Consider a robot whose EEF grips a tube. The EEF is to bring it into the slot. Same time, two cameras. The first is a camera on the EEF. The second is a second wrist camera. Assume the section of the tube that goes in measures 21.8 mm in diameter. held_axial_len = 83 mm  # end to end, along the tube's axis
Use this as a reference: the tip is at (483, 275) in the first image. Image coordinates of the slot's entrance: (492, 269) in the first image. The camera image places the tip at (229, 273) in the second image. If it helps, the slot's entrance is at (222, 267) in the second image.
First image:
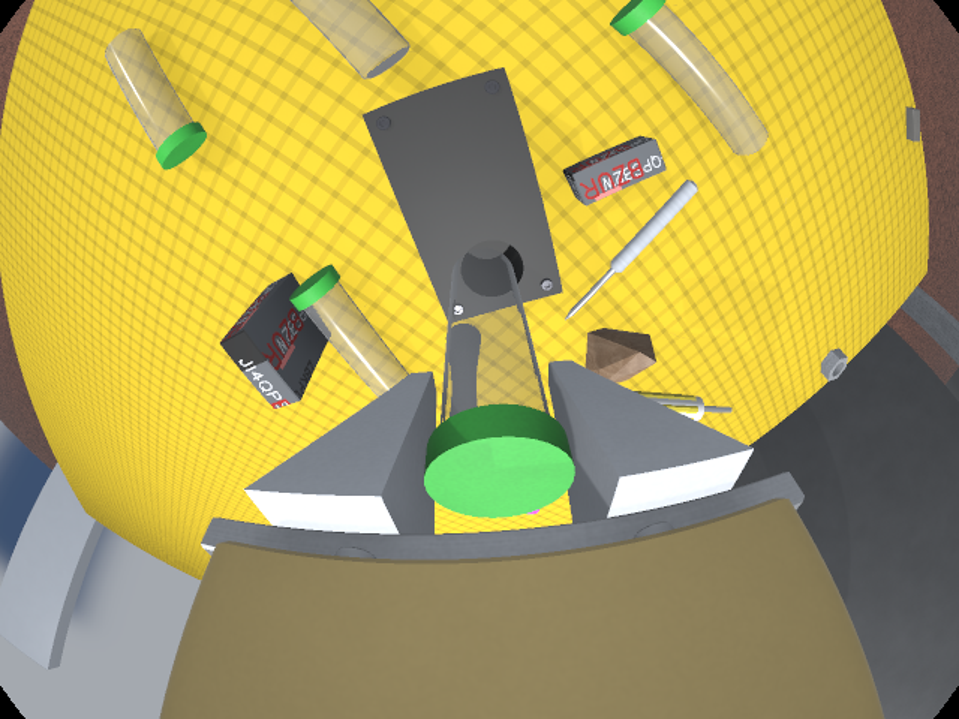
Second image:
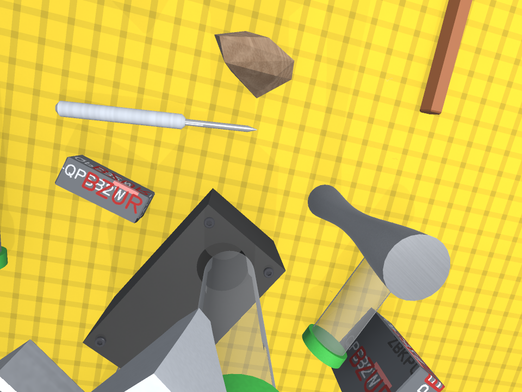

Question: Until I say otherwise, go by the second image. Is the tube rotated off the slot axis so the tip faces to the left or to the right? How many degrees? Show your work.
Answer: Tip at (229, 273)
50 mm back along its center line: (229, 348)
If it were straight, that would be at (229, 347)
The difference has a component of 0.2 px to the right
At about 3.52 px/mm, that's 0.2 / 3.52 = 0.1 mm
Its back end leans asin(0.1 / 50) = 0° that way
=> 0 degrees

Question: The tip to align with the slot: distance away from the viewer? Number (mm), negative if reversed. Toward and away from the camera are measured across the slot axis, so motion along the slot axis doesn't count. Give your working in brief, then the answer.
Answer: The second image: tip at (229, 273), slot at (222, 267)
The first image: tip at (483, 275), slot at (492, 269)
Let g be the gap along the axis, d the offset away from the second image's camera, and s the offset to the right in the second image
s ≈ 3.0 mm
In the second image it looks 2.8 mm out along the axis: 0.39 g + 0.92 d - 0.02 s = 2.8
In the first image it looks 1.6 mm out along the axis: 0.41 g - 0.61 d + 0.68 s = 1.6
Solving: g = 2.2 mm, d = 2.2 mm
=> -2.2

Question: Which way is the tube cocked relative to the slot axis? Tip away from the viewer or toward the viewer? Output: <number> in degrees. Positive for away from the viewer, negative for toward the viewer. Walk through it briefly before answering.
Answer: If it were straight, the tube would be seen about 24° from end-on
It's seen about 25° from end-on
Its back end leans 25 - 24 = 1° away from the viewer, so its tip points toward the viewer
=> -1

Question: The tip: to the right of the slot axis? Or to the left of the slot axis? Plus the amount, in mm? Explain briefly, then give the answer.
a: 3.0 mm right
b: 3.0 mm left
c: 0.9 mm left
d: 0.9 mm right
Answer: Tip at (229, 273), slot at (222, 267)
Gap along the axis ≈ 2.2 mm
Pushed straight in, it lands at (229, 271)
Its miss has a component of 6.8 px to the right
Scale that way ≈ 2.3 px/mm
Offset = 6.8 / 2.3 = 3.0 mm
=> a

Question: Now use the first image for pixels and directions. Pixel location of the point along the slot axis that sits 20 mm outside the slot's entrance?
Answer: (496, 295)

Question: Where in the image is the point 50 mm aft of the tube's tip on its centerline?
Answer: (490, 365)

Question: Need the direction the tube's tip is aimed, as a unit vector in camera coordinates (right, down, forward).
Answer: [-0.03, -0.62, 0.79]

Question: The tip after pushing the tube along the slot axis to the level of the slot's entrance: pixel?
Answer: (482, 272)

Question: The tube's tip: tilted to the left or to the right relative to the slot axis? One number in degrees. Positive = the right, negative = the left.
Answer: 1
